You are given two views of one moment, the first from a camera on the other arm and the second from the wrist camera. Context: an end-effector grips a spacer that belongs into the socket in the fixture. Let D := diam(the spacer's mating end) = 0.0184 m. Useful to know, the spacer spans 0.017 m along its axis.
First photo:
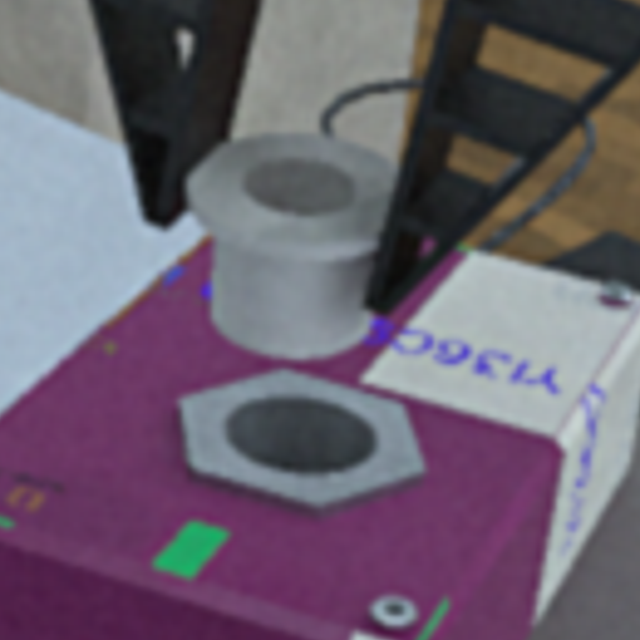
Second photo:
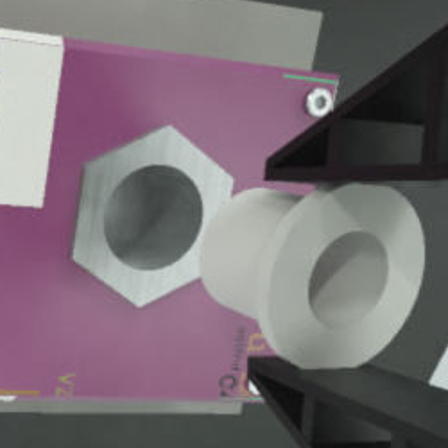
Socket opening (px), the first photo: [300, 434]
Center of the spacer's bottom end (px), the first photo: [291, 313]
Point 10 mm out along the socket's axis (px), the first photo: [308, 361]
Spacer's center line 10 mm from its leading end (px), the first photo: [296, 238]
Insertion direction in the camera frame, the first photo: [-0.11, 0.85, 0.52]
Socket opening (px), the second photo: [154, 218]
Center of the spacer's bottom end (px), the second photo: [251, 249]
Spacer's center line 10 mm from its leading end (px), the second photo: [306, 267]
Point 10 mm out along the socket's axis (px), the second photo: [185, 230]
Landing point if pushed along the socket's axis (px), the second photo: [183, 225]
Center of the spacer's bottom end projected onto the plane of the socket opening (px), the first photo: [276, 453]

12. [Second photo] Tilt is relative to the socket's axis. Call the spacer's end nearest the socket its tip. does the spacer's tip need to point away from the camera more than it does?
yes

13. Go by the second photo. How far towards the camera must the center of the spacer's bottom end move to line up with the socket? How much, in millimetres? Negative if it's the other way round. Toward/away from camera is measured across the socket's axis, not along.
5.8

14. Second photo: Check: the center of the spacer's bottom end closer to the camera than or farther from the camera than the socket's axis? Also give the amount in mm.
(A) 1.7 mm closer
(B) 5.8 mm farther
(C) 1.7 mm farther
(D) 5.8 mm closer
B

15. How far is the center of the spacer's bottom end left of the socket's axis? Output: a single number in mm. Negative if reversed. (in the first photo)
2.6
